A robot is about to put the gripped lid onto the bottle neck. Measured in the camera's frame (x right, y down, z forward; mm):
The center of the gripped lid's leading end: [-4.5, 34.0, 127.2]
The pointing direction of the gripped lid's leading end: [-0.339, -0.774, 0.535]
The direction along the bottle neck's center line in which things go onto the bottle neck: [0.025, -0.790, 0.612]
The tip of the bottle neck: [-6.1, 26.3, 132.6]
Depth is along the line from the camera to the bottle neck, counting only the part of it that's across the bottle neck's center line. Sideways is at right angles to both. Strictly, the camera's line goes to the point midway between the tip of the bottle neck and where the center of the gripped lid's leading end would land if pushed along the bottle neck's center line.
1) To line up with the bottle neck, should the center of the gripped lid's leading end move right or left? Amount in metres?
0.0019 m left
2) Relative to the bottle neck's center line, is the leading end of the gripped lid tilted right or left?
Left
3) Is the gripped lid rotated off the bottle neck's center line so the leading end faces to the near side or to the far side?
Near side
